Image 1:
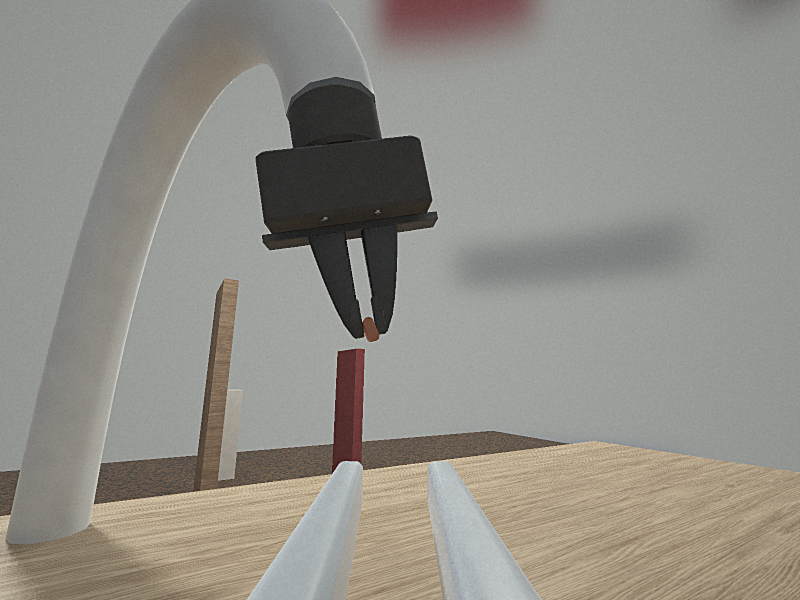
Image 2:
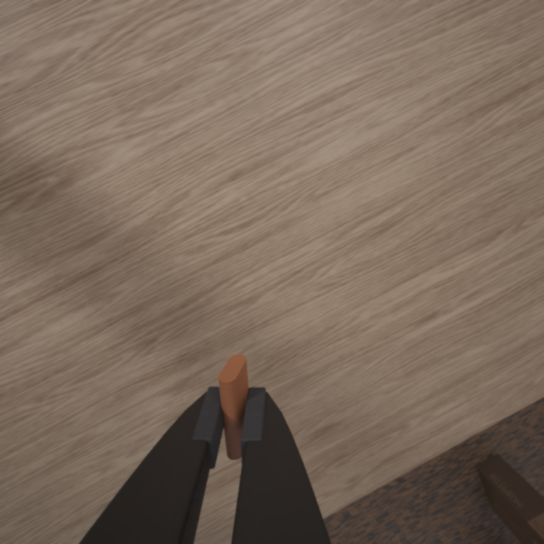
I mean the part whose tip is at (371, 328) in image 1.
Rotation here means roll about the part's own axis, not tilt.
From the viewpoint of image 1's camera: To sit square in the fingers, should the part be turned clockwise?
Yes
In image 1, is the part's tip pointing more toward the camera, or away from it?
Toward
